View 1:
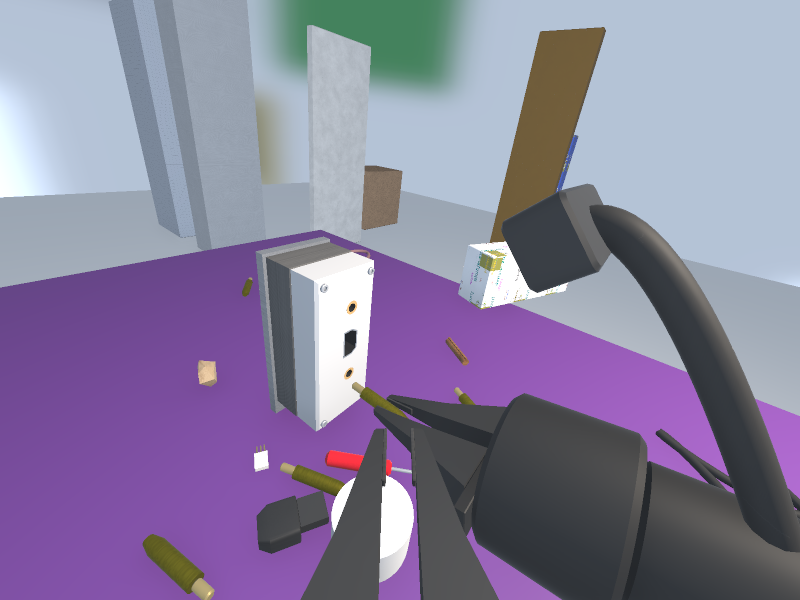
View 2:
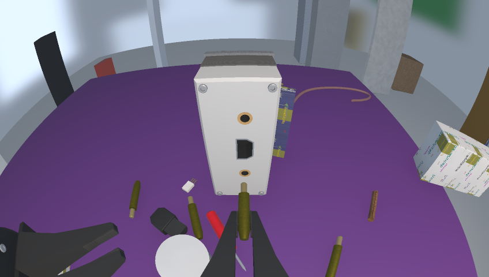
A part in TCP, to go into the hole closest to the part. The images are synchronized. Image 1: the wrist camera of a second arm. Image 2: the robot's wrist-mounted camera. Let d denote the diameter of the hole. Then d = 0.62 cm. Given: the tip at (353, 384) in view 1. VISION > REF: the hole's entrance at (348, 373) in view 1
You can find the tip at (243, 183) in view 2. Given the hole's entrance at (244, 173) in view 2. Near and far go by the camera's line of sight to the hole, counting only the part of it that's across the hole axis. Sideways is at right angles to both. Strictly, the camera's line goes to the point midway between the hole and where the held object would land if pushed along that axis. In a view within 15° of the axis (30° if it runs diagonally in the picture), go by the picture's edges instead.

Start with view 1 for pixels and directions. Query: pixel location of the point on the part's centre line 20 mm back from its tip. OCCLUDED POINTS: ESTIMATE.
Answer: (373, 399)
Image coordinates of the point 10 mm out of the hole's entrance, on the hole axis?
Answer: (358, 379)
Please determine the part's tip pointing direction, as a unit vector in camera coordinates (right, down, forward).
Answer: [-0.79, -0.39, 0.48]
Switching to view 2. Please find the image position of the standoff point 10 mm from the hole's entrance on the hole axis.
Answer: (244, 182)
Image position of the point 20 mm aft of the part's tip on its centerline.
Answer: (243, 204)
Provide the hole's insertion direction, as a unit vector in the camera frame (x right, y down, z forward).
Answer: [-0.01, -0.66, 0.75]
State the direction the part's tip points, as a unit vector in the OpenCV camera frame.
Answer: [-0.01, -0.69, 0.72]
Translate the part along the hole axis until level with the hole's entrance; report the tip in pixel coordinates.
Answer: (243, 177)
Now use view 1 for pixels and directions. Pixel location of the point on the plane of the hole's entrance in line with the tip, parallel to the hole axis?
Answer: (347, 380)
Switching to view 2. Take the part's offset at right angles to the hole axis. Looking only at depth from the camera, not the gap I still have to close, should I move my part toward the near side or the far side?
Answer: Toward the near side.
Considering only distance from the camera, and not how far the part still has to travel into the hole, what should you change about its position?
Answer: Move it closer to the camera
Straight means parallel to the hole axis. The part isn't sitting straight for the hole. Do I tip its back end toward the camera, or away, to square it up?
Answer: Toward
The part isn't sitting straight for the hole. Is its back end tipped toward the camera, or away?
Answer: Away
